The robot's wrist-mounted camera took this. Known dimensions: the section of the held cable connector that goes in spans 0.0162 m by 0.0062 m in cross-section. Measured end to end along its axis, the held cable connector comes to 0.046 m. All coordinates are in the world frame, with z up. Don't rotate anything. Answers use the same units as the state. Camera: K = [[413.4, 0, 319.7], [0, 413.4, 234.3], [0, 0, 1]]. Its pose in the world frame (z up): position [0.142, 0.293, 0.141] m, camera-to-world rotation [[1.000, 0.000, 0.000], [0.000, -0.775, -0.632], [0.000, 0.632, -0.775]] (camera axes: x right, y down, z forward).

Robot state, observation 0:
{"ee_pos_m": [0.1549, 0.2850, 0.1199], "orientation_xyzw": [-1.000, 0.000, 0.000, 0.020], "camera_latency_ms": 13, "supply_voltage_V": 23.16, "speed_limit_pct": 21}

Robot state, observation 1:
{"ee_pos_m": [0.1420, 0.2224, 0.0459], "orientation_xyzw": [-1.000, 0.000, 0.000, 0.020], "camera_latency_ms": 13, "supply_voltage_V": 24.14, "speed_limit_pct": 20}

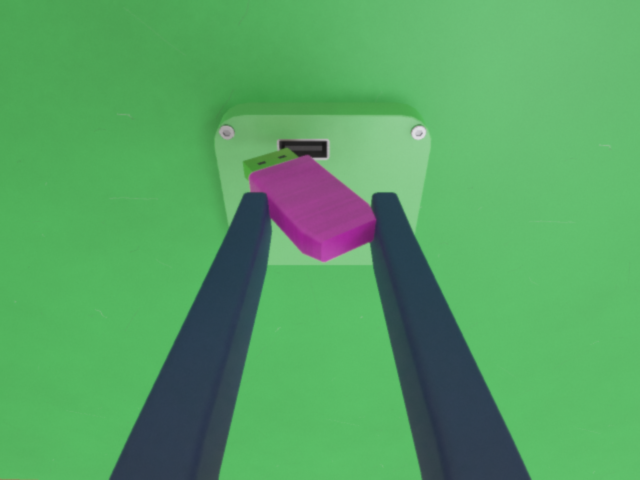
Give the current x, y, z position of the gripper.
[0.1420, 0.2224, 0.0459]
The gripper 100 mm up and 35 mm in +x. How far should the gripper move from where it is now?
[0.0350, 0.0000, 0.1000]
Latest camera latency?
13 ms
